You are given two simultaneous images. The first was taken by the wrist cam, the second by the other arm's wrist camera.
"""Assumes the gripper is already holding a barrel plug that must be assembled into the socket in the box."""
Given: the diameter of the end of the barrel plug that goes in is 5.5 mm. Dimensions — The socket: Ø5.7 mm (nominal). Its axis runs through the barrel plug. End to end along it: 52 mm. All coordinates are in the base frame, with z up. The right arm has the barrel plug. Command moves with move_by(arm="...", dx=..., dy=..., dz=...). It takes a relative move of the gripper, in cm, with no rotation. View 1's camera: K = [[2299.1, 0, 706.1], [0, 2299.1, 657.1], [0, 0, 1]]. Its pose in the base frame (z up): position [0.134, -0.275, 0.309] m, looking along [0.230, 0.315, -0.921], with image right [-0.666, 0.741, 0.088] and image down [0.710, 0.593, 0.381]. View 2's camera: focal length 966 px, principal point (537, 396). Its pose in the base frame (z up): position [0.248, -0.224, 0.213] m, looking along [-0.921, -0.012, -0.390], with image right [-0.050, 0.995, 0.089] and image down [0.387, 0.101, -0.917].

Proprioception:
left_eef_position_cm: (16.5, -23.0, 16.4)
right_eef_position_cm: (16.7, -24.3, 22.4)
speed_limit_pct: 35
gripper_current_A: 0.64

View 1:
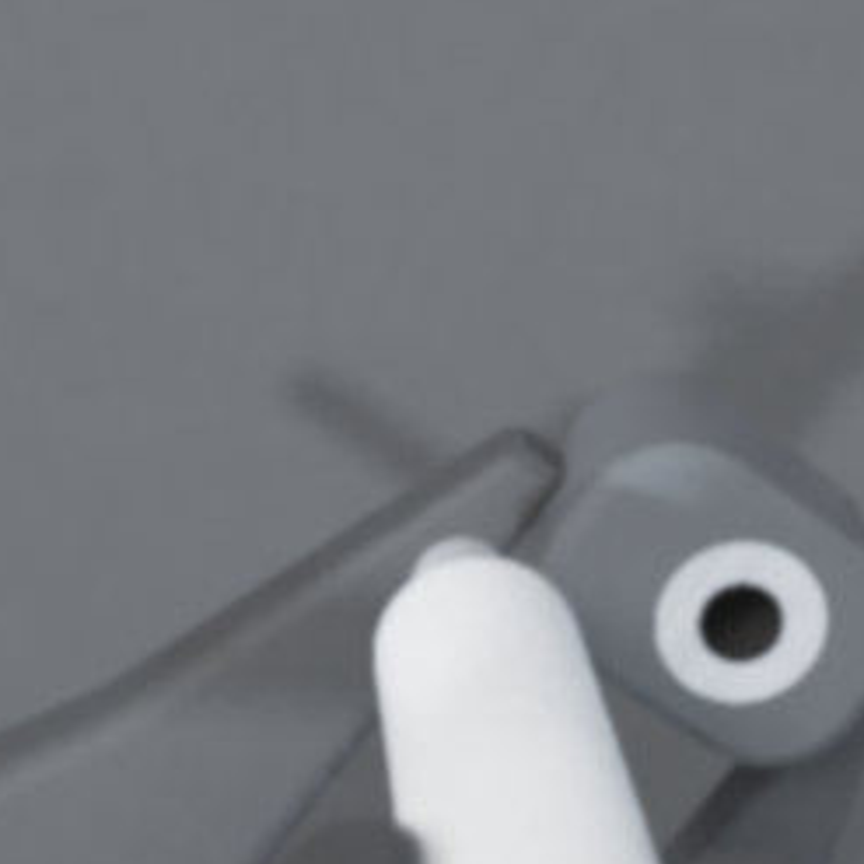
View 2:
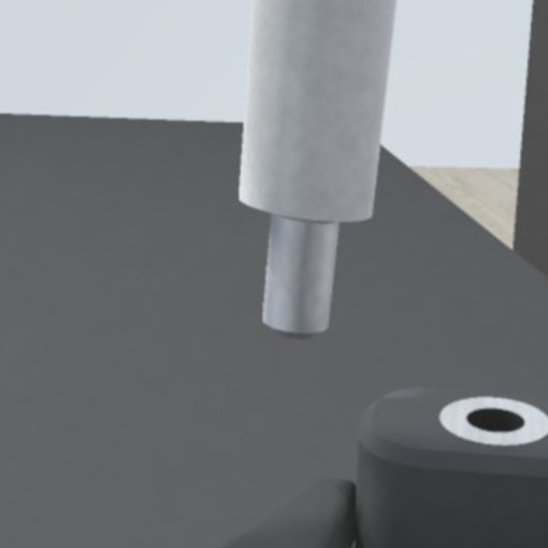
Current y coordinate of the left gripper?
-23.0
